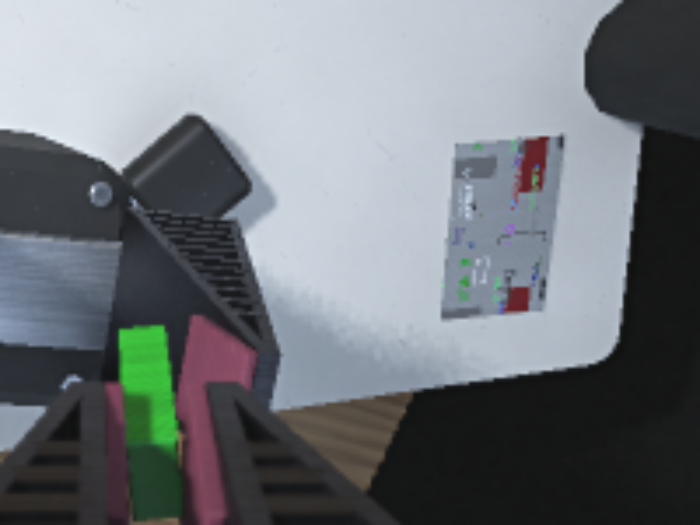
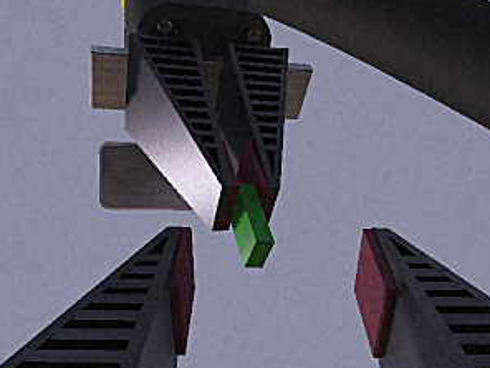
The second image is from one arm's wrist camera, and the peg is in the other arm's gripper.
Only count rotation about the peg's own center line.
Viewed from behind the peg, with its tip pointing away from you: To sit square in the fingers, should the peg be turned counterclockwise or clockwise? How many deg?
7° clockwise
